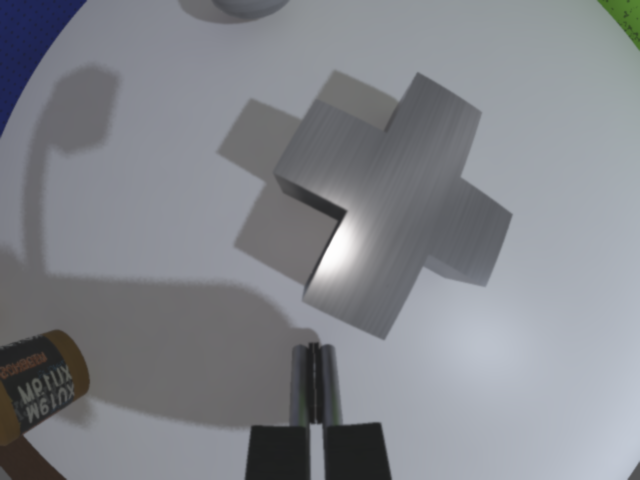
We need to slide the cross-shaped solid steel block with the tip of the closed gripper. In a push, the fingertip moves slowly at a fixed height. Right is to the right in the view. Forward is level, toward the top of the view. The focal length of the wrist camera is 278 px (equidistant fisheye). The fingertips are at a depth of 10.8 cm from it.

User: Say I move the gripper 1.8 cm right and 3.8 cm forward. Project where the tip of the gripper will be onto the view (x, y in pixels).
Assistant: (359, 261)

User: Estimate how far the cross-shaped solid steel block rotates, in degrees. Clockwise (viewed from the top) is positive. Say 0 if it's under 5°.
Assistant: 0

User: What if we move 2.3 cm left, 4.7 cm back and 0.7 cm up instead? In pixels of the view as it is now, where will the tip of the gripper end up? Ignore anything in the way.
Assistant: (263, 448)
